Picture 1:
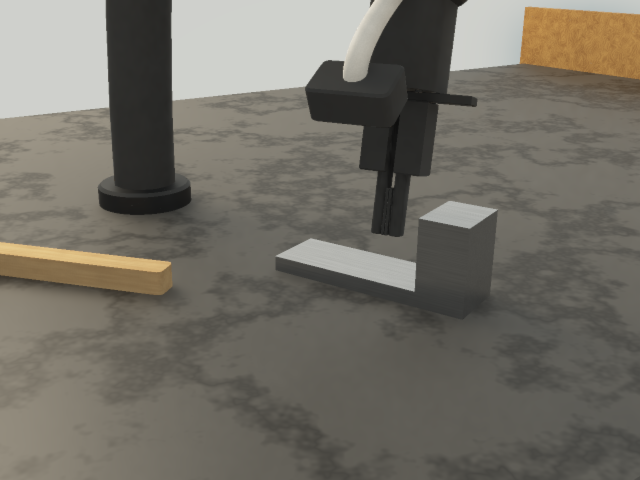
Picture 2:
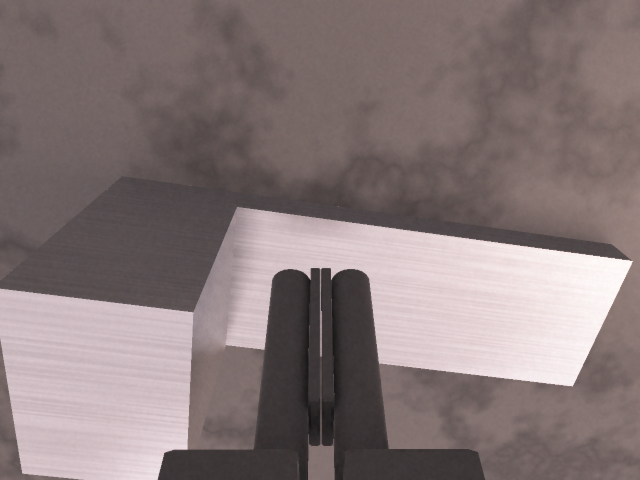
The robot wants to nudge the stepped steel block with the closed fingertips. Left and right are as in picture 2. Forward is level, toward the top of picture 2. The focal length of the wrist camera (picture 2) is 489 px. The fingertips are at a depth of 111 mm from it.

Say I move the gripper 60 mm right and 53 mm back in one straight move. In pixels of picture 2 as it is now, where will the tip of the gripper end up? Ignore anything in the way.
(540, 457)

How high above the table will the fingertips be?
49 mm

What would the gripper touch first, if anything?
Nothing
